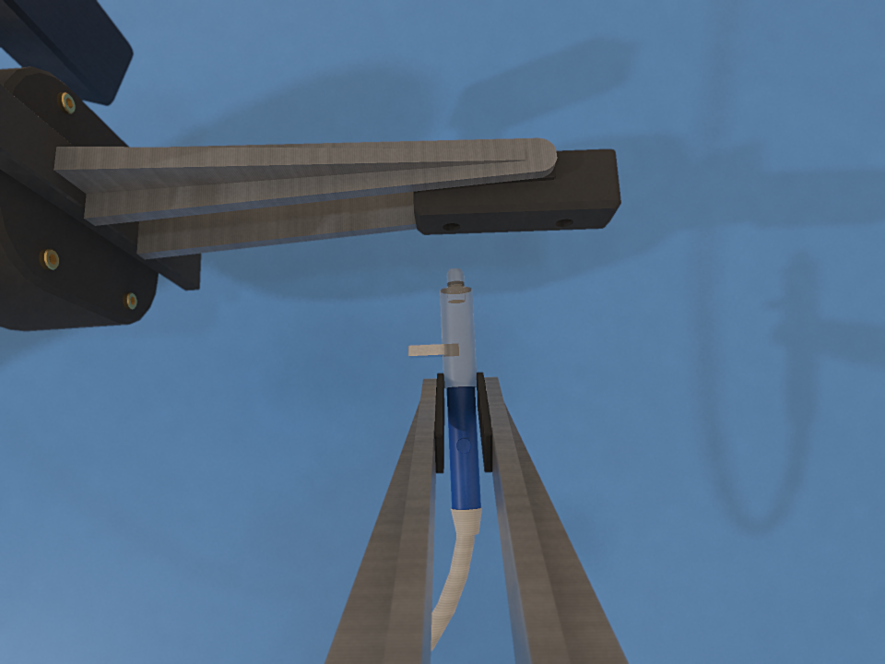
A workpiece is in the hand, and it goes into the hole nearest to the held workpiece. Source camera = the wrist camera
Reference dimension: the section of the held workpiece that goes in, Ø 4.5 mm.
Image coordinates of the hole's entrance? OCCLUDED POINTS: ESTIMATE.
(451, 227)
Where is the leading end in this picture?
(455, 270)
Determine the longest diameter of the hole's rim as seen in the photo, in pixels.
18
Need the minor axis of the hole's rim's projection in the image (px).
8
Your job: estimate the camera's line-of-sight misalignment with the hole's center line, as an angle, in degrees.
66
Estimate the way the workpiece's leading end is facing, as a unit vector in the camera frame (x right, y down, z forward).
[-0.04, -0.98, 0.17]
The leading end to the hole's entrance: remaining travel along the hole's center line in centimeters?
1.3 cm
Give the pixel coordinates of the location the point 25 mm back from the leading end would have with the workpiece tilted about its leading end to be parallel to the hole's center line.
(458, 363)
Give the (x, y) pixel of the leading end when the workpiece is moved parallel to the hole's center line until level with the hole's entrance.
(453, 225)
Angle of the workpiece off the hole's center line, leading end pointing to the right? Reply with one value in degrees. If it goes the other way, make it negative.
-1
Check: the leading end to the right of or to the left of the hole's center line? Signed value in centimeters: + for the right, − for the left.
0.1
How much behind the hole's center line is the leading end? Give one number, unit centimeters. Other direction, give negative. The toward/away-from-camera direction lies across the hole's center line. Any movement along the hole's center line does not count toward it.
-0.1
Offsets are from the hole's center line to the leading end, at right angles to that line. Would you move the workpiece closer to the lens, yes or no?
No
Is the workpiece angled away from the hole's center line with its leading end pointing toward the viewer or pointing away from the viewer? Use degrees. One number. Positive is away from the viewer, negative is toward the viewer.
-4
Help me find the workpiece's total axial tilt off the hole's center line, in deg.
4
